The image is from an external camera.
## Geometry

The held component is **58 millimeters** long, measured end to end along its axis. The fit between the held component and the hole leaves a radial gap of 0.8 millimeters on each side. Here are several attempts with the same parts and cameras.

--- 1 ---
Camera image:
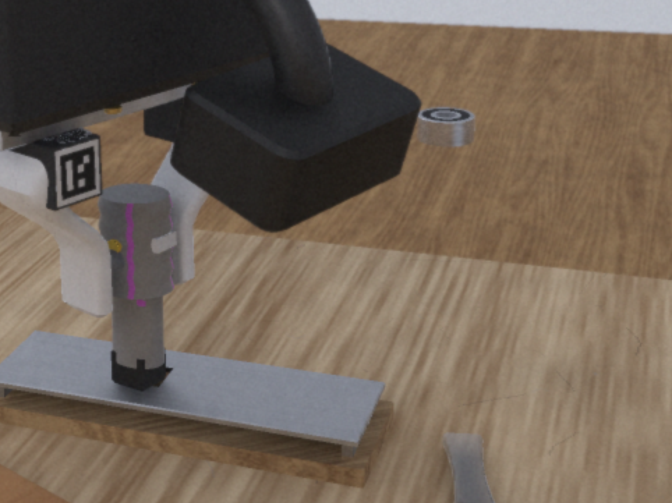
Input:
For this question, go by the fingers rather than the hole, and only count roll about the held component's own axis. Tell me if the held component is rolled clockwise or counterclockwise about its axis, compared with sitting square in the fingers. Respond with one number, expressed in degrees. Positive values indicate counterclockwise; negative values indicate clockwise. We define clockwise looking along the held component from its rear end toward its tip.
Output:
9

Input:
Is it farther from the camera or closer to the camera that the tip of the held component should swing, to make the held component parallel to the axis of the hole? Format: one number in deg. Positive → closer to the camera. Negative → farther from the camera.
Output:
-2

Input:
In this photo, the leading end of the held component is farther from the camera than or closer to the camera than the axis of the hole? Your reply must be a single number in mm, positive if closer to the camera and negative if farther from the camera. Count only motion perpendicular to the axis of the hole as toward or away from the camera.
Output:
5.2

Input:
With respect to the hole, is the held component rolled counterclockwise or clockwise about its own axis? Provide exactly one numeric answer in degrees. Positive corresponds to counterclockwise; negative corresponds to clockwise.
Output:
-16
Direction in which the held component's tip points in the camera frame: [0.03, 0.98, 0.18]

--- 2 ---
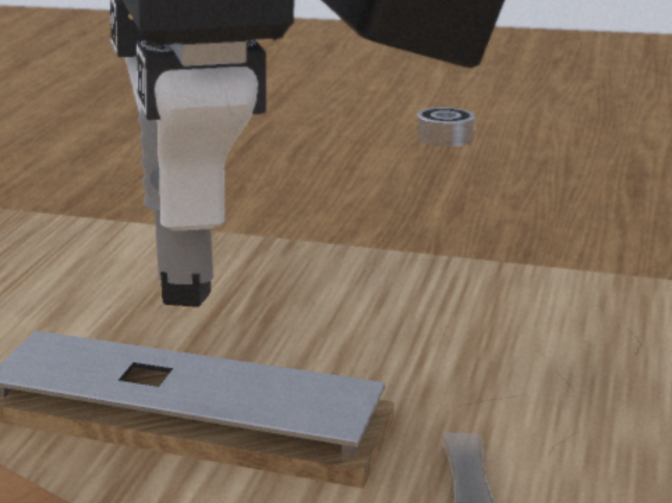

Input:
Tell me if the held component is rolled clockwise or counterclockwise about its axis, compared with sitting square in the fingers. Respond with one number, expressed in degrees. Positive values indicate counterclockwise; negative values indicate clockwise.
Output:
-26

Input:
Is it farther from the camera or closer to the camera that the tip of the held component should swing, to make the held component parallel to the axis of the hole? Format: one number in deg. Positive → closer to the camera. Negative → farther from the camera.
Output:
-4

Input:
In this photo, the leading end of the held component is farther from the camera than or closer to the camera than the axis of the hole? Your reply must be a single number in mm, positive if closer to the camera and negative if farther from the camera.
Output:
4.6

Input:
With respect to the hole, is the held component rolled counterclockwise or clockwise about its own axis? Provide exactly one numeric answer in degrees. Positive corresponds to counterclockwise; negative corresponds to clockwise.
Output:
2
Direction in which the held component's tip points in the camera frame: [0.07, 0.99, 0.14]

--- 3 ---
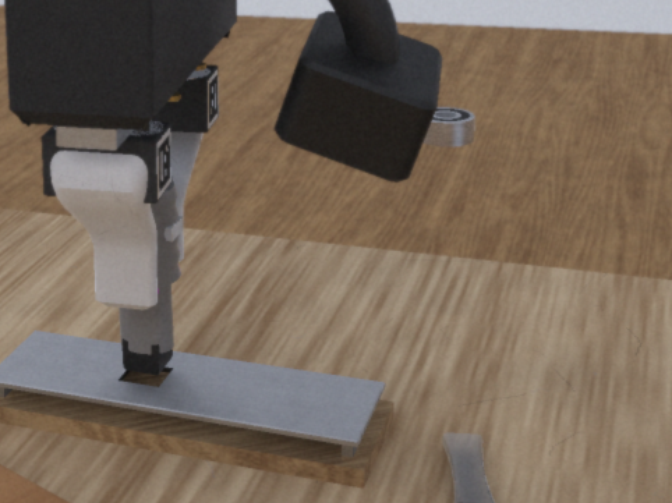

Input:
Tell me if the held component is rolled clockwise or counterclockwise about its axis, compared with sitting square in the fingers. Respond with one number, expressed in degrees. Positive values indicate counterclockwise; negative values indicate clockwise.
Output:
-8

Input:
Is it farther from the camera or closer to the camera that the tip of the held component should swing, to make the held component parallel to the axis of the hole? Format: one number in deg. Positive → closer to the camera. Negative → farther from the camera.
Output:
2

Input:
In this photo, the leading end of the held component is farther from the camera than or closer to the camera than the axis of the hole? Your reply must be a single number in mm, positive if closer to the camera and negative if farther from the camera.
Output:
-2.2

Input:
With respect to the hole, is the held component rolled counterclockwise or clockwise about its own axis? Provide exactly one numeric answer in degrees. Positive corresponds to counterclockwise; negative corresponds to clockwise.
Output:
-1
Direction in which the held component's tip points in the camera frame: [0.06, 0.97, 0.25]

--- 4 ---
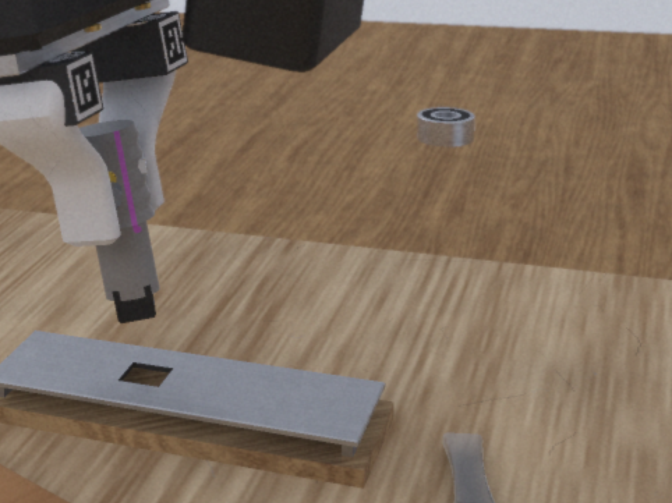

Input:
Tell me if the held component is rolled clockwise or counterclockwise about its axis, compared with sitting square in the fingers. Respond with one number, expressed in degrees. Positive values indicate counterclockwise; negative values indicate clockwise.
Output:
26

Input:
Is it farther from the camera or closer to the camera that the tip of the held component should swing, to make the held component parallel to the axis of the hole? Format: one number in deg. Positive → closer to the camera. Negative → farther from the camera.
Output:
-6

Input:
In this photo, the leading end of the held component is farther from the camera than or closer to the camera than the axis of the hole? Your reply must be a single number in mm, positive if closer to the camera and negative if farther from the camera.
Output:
-3.6

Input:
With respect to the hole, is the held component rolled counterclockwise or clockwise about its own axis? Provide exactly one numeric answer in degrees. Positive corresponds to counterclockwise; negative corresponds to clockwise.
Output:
23
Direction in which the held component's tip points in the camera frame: [0.20, 0.98, 0.10]

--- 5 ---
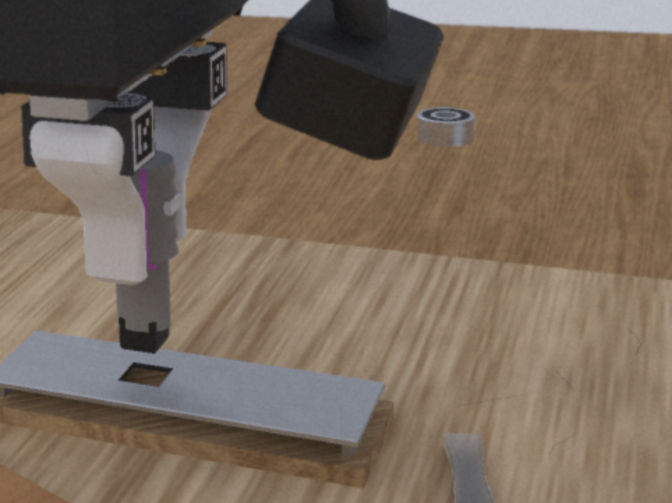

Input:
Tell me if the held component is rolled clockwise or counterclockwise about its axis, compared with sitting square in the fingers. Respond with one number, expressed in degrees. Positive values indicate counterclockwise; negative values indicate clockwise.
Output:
0

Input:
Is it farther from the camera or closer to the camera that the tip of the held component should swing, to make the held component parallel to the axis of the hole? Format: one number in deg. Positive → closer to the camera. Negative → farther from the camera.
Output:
0

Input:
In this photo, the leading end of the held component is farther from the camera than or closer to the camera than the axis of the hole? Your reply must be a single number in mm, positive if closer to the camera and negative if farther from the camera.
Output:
0.0

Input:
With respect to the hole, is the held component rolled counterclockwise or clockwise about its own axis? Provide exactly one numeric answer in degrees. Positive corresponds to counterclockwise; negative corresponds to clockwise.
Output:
0
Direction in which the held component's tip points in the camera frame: [0.05, 0.98, 0.21]

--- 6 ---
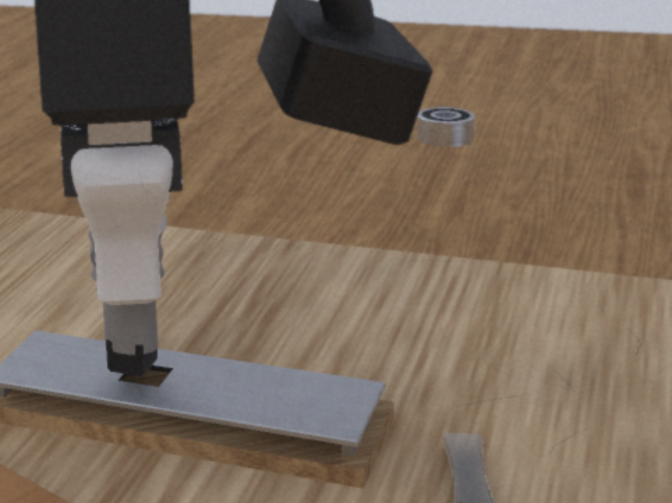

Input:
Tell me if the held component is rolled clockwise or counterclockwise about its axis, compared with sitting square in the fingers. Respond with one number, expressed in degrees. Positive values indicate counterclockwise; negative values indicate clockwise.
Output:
-24

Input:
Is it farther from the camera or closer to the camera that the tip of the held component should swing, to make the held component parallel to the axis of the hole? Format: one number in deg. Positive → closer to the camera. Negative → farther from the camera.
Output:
0

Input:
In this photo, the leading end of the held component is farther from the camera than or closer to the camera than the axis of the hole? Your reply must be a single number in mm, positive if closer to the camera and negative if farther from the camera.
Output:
1.3

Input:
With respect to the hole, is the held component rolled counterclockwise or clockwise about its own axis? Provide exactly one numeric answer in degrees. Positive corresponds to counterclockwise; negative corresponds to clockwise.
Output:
-2
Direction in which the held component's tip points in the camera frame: [0.07, 0.98, 0.20]

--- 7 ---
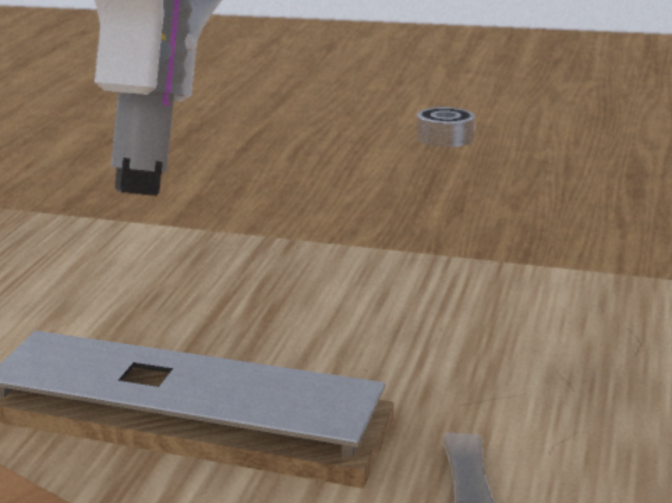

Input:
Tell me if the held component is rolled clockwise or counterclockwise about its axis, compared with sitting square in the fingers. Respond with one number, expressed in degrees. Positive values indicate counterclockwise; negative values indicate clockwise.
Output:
29

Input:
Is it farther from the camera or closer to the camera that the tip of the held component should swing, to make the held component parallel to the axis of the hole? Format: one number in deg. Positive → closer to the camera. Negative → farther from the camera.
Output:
-17

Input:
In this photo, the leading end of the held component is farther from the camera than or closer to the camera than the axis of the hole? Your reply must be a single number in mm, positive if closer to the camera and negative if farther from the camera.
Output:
1.3

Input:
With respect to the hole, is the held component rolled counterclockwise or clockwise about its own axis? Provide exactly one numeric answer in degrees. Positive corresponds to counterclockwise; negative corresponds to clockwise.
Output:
29
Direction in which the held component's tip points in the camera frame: [-0.10, 0.99, -0.08]
